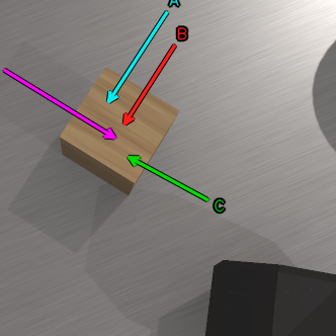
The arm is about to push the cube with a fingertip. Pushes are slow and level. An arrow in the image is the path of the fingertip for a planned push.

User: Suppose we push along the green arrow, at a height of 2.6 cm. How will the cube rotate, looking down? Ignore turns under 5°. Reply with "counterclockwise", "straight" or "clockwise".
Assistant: clockwise
